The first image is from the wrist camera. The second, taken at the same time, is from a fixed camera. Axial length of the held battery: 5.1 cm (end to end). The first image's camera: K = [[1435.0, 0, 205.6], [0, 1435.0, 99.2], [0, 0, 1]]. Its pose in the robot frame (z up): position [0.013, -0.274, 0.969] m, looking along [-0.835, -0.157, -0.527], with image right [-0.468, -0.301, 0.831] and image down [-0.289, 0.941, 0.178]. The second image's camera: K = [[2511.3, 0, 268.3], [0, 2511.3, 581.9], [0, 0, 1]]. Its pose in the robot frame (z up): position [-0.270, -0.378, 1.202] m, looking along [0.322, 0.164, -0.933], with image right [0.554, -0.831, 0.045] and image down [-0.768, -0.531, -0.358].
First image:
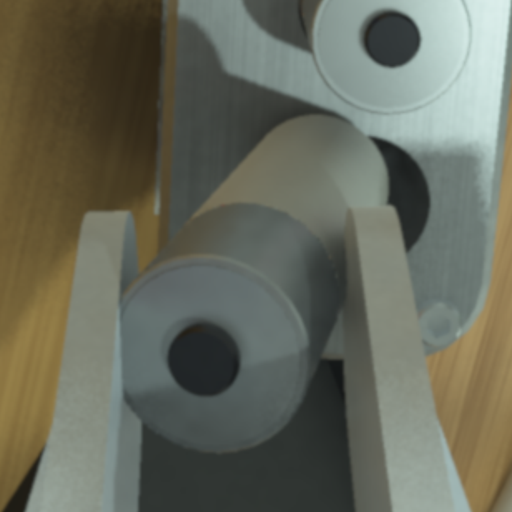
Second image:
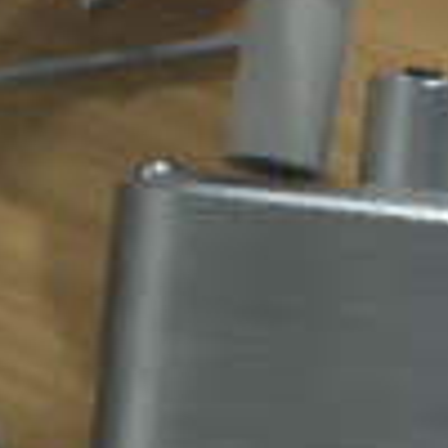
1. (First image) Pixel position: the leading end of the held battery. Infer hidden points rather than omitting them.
[318, 183]
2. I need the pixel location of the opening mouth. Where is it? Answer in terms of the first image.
[357, 204]
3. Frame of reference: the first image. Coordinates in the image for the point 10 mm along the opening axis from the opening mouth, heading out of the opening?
[366, 237]
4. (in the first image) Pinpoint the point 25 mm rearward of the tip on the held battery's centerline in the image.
[273, 252]
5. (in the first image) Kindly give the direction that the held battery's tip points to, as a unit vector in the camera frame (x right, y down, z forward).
[0.23, -0.18, 0.96]
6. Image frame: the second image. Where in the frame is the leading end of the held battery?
[273, 170]
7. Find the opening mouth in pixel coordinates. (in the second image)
[251, 184]
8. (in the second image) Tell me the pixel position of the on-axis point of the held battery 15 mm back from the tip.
[291, 62]
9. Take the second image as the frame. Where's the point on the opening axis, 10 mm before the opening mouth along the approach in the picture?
[259, 109]
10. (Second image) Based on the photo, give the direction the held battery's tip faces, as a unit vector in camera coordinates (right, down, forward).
[-0.16, 0.99, -0.01]
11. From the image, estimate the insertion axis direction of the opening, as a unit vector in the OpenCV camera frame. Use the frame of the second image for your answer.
[-0.11, 0.97, 0.20]
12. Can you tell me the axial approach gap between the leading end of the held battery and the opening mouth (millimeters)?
1.9
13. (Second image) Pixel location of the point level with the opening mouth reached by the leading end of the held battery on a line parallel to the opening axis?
[272, 185]
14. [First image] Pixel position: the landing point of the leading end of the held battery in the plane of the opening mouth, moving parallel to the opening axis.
[317, 177]
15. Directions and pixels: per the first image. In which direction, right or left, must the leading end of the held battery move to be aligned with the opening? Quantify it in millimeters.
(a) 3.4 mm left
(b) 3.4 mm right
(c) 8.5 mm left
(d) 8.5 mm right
b
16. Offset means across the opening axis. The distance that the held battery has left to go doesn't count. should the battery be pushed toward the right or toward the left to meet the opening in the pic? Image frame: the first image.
toward the right
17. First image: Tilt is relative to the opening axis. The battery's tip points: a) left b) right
b
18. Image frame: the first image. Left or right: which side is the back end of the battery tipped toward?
Left
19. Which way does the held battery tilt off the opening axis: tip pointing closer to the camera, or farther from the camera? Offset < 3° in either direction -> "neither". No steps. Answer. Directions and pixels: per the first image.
Farther
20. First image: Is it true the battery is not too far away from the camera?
Yes
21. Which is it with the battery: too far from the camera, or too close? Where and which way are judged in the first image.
Too close to the camera, 3.8 mm.
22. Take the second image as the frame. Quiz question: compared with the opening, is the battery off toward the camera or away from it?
Away from it
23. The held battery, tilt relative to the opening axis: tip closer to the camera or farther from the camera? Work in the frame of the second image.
Closer
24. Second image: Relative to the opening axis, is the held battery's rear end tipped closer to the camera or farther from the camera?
Farther
